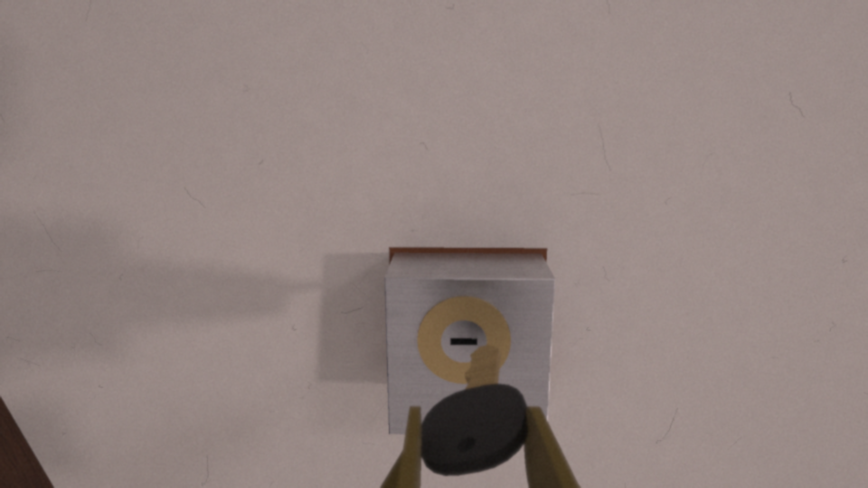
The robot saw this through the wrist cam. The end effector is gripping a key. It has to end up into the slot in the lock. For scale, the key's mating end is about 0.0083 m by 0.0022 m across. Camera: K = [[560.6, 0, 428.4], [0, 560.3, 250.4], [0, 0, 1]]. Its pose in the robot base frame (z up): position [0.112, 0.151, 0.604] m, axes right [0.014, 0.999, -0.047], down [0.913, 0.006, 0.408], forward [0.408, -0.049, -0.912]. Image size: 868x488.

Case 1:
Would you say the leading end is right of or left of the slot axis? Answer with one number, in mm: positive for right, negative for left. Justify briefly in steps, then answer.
Leading end at (485, 349), slot at (463, 341)
Gap along the axis ≈ 27.4 mm
Pushed straight in, it lands at (481, 311)
Its miss has a component of 19.2 px right
Scale that way ≈ 3.23 px/mm
Offset = 19.2 / 3.23 = 5.9 mm
=> 5.9
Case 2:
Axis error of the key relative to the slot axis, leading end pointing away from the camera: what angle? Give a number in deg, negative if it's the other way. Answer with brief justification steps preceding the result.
Leading end at (485, 349)
30 mm back along its center line: (473, 426)
If it were straight, that would be at (492, 409)
The difference has a component of 17.6 px farther from the camera
At about 4.24 px/mm, that's 17.6 / 4.24 = 4.2 mm
Its rear end leans asin(4.2 / 30) = 8° that way, so its leading end points closer to the camera
=> -8
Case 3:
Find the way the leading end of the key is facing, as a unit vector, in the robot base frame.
[0.01, 0.13, -0.99]
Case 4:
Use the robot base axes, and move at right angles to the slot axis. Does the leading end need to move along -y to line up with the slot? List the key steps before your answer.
Move right ≈ -5.9 mm, along [-0.08, 1.00, -0.01]
Move farther from the camera ≈ 9.7 mm, along [0.98, 0.08, 0.16]
y: -5.9 × 1.0 + 9.7 × 0.08 = -5.1 mm
=> Yes
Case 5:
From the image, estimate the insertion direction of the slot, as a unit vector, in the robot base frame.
[0.16, 0.00, -0.99]
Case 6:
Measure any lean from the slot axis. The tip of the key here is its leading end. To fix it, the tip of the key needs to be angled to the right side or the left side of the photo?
It needs to be angled to the left side.
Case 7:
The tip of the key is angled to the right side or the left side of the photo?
It is angled to the right side.
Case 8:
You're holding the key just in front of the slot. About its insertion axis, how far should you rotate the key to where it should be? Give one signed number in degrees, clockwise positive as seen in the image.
+20°
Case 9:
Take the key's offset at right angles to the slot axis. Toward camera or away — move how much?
9.7 mm away from the camera.
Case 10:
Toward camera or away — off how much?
9.7 mm toward the camera.
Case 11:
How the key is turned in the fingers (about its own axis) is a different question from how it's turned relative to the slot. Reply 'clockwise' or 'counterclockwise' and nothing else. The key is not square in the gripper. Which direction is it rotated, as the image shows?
counterclockwise
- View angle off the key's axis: 33°
